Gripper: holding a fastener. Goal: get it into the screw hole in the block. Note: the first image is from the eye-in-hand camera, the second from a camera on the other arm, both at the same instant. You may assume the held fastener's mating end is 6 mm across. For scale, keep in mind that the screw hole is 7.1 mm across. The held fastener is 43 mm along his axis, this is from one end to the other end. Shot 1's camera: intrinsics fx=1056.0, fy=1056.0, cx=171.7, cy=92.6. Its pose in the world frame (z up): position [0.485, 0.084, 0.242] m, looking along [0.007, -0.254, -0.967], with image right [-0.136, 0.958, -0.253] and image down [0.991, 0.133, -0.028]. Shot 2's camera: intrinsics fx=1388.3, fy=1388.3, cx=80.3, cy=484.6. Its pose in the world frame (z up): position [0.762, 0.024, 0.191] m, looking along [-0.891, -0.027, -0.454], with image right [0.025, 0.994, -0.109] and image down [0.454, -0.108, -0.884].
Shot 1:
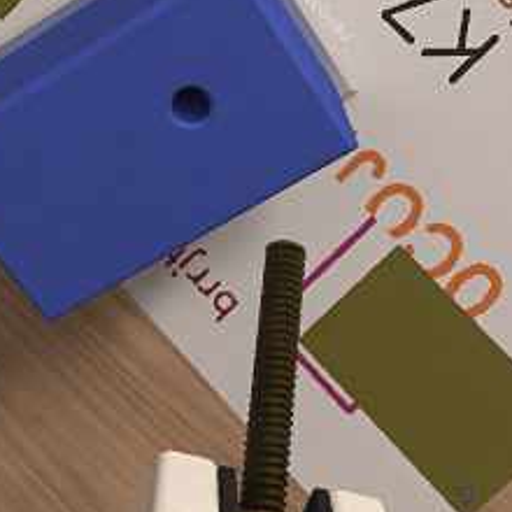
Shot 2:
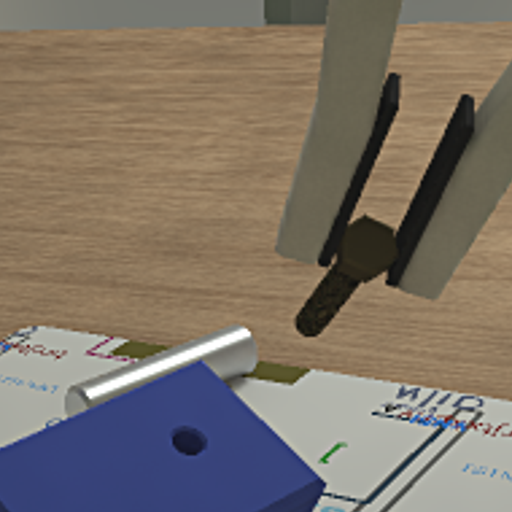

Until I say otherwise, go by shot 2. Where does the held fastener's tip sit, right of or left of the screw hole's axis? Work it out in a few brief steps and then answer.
Tip at [309, 323], screw hole at [188, 440]
Gap along the axis ≈ 41.1 mm
Pushed straight in, it lands at [248, 461]
Its miss has a component of 62.8 px right
Scale that way ≈ 4.59 px/mm
Offset = 62.8 / 4.59 = 13.7 mm
Answer: right

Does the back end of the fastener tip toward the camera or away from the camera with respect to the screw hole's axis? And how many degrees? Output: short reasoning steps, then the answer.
If it were straight, the fastener would be seen about 52° from end-on
It's seen about 22° from end-on
Its back end leans 52 - 22 = 30° toward the camera, so its tip points away from the camera
Answer: toward, 30 degrees
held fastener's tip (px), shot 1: [286, 249]
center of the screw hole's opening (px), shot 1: [190, 107]
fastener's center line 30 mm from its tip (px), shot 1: [267, 455]
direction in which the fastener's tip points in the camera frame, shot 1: [0.15, -0.78, 0.61]
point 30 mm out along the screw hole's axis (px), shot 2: [227, 342]
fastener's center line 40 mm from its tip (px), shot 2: [364, 250]
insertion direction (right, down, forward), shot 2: [-0.20, 0.64, 0.74]
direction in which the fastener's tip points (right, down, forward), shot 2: [-0.07, 0.19, 0.98]
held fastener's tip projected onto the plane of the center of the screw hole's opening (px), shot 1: [262, 131]
